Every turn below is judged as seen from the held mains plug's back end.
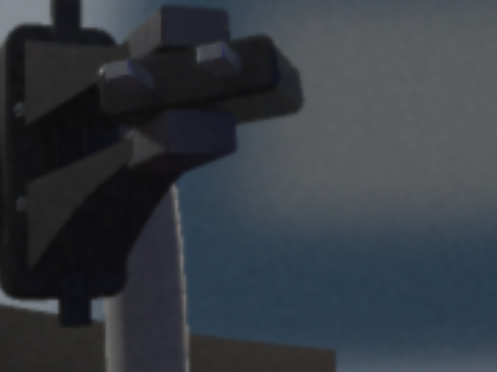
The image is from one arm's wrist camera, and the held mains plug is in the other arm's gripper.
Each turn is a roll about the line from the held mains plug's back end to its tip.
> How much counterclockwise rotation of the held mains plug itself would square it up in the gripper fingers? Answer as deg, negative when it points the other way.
4.4
